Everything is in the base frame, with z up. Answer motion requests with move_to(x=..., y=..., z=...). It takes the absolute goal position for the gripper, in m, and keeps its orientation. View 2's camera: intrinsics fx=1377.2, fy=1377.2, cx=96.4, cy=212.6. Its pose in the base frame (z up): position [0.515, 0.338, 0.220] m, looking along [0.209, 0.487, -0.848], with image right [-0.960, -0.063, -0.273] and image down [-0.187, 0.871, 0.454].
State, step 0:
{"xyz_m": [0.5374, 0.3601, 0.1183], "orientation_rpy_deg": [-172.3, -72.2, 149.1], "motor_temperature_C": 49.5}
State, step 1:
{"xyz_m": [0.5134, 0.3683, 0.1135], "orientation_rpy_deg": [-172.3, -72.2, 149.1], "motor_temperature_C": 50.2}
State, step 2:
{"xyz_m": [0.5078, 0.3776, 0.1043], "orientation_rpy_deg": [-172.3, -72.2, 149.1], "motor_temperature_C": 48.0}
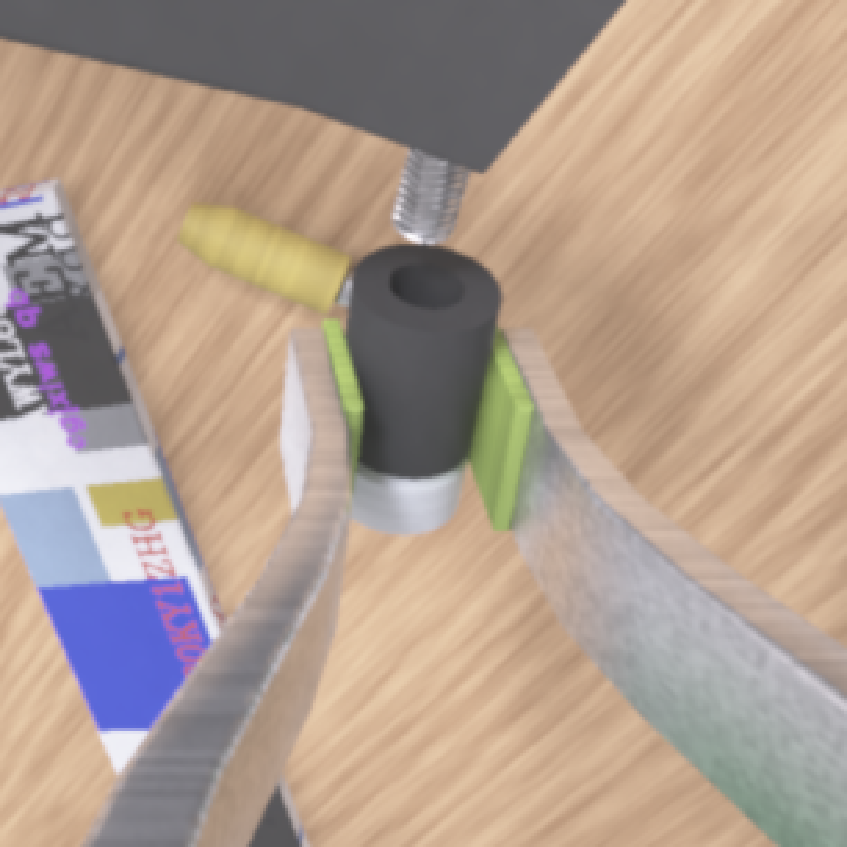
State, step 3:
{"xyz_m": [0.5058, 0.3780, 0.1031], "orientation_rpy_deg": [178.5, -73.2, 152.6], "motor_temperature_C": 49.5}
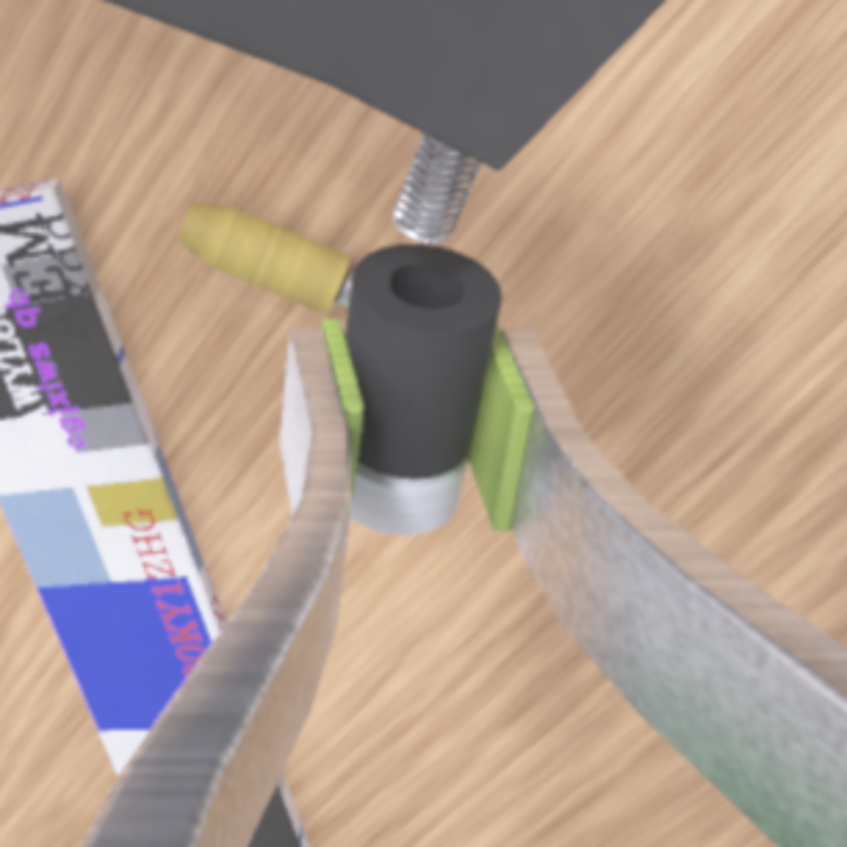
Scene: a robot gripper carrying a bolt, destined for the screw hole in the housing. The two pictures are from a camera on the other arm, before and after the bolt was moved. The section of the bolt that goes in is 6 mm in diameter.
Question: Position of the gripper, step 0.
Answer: [0.5374, 0.3601, 0.1183]

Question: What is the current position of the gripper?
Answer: [0.5058, 0.3780, 0.1031]

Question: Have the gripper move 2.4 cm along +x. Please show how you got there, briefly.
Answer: Now at [0.5058, 0.3780, 0.1031]
Move by [0.0240, 0.0000, 0.0000]
x: 0.5058 + 0.0240 = 0.5298
y: 0.3780 + 0.0000 = 0.3780
z: 0.1031 + 0.0000 = 0.1031
Answer: move_to(x=0.5298, y=0.3780, z=0.1031)

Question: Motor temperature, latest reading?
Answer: 49.5 C
